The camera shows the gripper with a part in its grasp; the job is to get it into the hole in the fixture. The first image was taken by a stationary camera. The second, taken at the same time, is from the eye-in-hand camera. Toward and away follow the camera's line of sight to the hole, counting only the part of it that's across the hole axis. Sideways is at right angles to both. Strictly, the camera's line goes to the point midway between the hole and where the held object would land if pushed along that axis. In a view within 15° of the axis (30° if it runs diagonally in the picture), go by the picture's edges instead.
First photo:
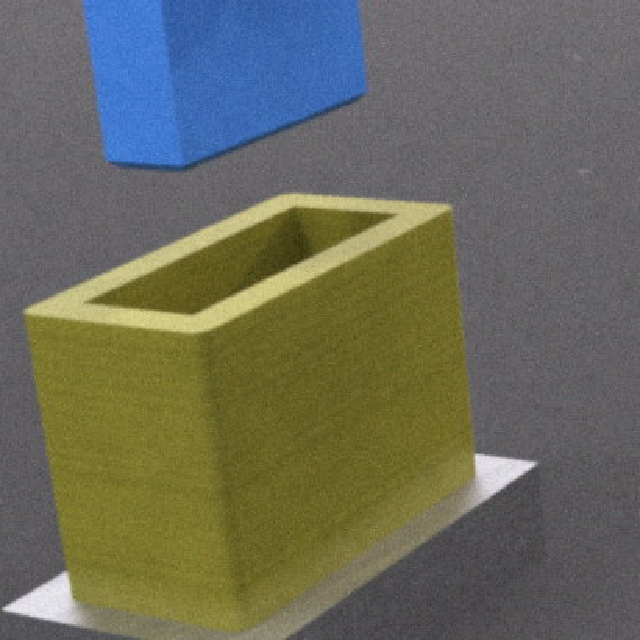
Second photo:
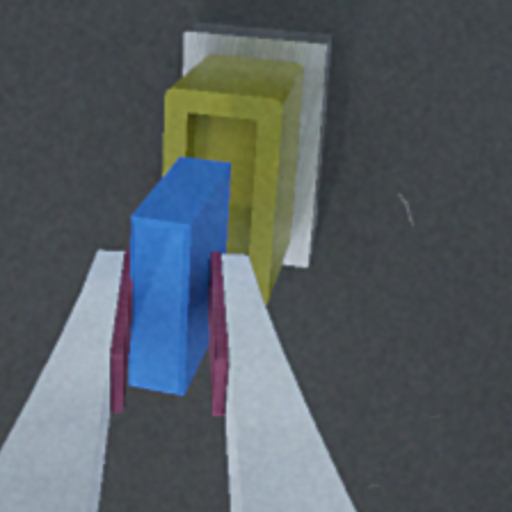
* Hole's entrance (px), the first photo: [247, 256]
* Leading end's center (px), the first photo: [243, 133]
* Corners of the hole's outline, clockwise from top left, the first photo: [82, 303], [294, 206], [399, 214], [192, 315]
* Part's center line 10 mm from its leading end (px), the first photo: [232, 44]
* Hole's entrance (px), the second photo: [217, 202]
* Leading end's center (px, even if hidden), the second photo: [203, 236]
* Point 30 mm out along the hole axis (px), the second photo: [181, 259]
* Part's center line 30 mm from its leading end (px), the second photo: [162, 304]
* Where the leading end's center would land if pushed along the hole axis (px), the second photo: [218, 211]
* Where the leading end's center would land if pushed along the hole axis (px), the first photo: [257, 251]

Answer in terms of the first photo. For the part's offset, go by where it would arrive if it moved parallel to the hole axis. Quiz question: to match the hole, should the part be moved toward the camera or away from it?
Toward it

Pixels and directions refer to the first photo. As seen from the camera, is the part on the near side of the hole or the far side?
far

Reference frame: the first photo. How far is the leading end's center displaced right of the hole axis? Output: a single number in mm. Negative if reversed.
1.3

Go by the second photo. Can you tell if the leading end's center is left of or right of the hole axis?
Right

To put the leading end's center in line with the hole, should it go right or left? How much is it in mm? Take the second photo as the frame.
Left, 1.1 mm
